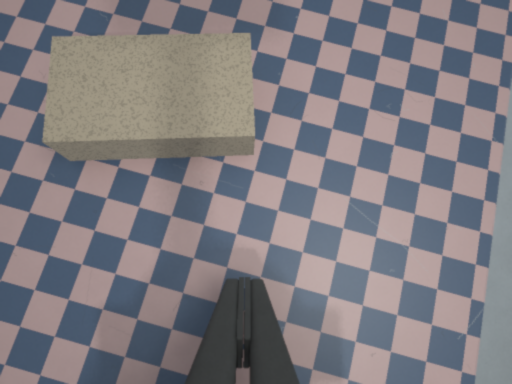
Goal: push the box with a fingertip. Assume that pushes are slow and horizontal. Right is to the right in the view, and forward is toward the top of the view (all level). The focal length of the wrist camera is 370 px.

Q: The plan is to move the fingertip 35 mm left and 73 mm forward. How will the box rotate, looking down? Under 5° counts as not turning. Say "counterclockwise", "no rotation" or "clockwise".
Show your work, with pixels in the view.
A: The push goes from [244, 291] to [164, 115].
In the view, it goes mostly up.
The center of mass is at [157, 98].
The push's line passes through the center of mass.
Pushing up, through the center of mass, slides it with almost no turn.
Answer: no rotation
